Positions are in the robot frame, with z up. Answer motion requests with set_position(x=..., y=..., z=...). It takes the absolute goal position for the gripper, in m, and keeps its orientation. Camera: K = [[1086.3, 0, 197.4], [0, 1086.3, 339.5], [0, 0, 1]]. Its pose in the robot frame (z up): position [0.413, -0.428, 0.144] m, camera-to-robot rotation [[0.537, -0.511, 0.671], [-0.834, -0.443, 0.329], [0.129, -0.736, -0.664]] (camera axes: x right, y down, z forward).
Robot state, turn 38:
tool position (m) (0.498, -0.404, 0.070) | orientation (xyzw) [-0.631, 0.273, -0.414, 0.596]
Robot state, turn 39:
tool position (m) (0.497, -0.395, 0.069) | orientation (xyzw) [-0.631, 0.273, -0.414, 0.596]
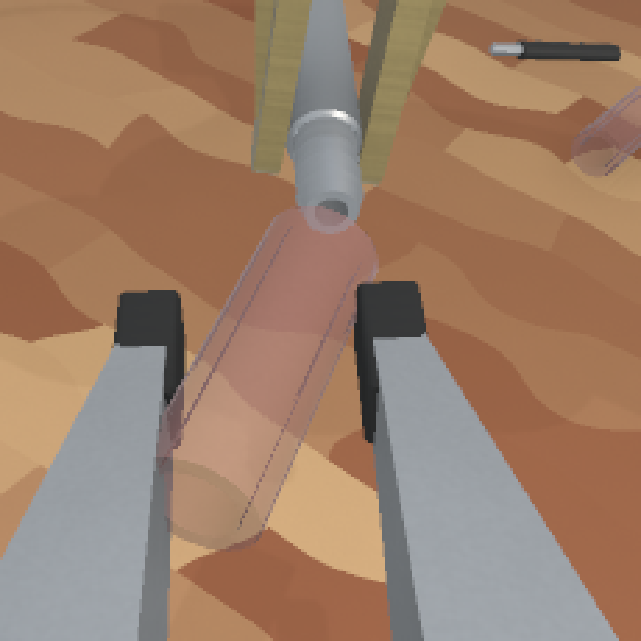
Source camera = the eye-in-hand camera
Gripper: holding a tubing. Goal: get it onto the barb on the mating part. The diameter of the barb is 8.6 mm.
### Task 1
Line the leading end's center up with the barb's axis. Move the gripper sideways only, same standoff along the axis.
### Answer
set_position(x=0.499, y=-0.398, z=0.063)
